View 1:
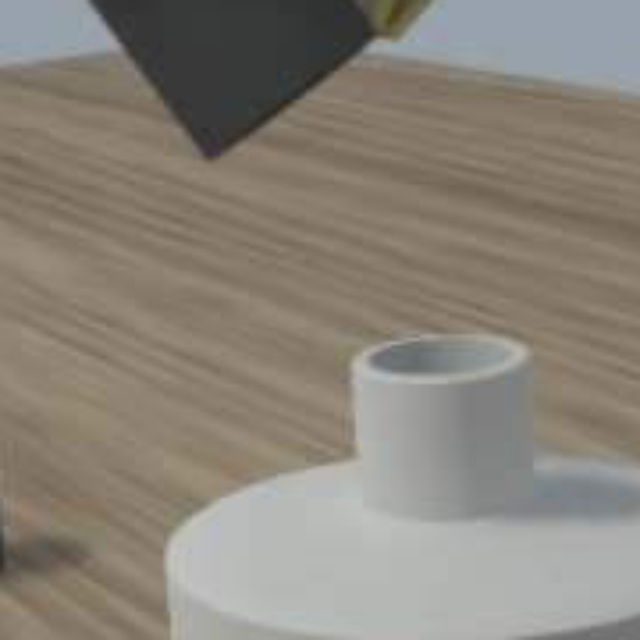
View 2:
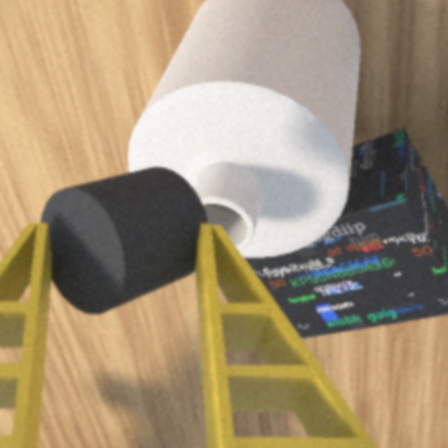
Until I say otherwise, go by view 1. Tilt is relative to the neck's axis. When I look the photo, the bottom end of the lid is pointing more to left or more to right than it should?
right

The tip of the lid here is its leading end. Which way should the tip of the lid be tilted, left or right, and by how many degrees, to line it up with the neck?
Left, 33.2 degrees

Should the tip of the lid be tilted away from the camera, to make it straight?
Yes

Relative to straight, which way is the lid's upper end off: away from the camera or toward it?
Its upper end is off away from the camera.

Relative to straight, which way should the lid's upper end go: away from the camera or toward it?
Its upper end should go toward the camera.

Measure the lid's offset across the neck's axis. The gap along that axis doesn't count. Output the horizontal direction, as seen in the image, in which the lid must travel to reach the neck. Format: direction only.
right

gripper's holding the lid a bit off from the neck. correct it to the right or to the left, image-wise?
to the right

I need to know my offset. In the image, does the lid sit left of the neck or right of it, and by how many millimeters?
Left of it, 13.2 mm

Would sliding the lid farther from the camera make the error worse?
Yes
